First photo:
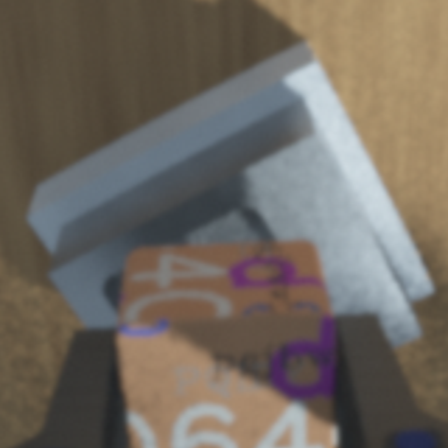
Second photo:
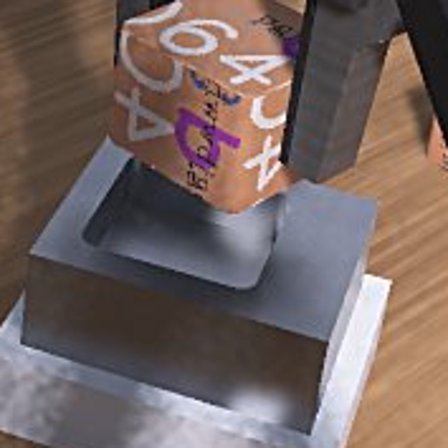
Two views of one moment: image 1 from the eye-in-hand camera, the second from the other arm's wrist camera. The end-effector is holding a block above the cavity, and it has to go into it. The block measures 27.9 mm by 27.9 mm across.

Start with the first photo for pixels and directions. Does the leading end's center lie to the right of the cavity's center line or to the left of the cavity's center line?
Right

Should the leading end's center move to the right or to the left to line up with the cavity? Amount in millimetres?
Left, 1.2 mm

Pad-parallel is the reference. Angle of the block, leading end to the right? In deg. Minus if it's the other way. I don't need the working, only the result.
+0.3

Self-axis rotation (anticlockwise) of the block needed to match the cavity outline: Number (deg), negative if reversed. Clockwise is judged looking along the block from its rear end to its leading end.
+26.1

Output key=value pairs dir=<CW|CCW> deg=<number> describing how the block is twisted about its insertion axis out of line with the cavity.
dir=CW deg=26.1

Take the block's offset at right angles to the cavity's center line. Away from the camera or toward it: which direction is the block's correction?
Away from the camera.

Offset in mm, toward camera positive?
4.8 mm

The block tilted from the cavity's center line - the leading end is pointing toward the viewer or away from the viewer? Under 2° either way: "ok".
ok
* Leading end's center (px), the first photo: (226, 325)
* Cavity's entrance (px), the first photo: (217, 312)
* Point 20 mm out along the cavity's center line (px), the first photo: (220, 380)
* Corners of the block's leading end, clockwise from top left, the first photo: (124, 248), (318, 237), (318, 397), (142, 406)
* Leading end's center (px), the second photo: (223, 148)
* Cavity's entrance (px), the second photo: (189, 218)
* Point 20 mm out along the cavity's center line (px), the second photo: (204, 115)
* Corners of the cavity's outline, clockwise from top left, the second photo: (133, 152), (295, 196), (252, 292), (76, 241)
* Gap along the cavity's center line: 12.5 mm
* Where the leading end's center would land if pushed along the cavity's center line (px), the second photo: (214, 211)
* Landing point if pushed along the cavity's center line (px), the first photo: (224, 286)
